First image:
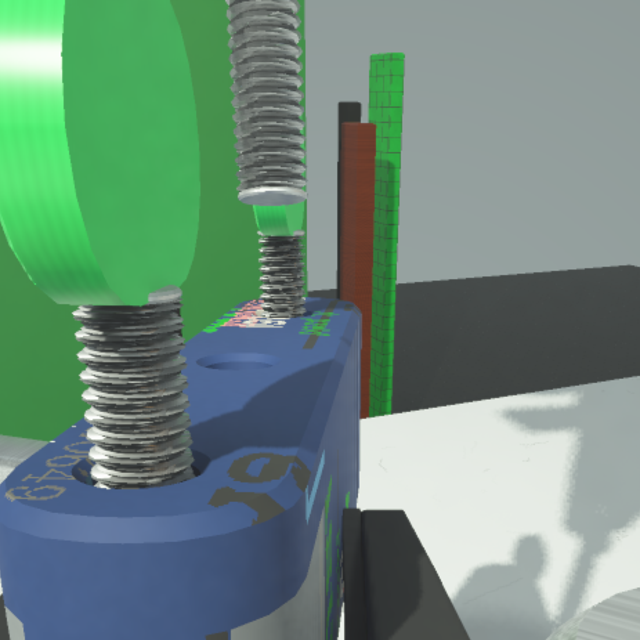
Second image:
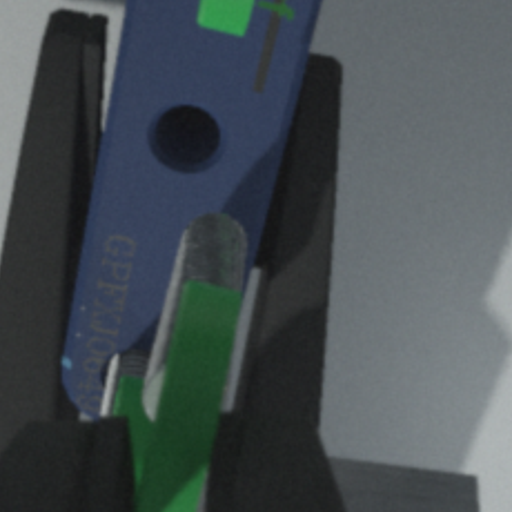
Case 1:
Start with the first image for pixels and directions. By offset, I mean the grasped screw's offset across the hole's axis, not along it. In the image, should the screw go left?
Yes

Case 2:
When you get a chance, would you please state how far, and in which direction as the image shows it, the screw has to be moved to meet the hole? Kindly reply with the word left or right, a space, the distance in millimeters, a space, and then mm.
left 3.4 mm

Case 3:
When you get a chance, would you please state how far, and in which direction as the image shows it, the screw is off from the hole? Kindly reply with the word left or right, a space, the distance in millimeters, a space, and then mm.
right 3.4 mm

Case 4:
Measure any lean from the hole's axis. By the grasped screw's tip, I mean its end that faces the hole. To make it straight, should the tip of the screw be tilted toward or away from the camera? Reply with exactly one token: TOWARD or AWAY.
AWAY

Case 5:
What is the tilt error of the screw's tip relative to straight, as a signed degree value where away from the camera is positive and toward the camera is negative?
-11°

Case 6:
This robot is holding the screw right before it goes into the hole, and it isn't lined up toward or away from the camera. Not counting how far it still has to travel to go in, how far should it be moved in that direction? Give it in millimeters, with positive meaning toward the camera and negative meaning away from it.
-3.3 mm

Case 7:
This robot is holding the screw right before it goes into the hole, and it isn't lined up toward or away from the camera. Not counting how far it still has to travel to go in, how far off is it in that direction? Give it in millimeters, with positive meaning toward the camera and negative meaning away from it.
+3.3 mm
